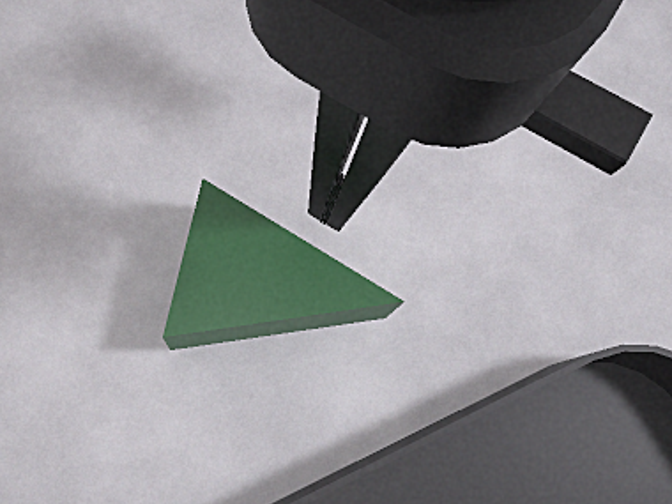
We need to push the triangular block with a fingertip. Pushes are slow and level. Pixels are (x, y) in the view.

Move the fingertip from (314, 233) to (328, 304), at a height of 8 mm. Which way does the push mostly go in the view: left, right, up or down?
down

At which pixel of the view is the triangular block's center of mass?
(254, 280)

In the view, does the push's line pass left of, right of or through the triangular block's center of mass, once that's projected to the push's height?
Right of it

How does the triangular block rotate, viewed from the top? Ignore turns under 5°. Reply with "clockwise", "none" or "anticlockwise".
clockwise
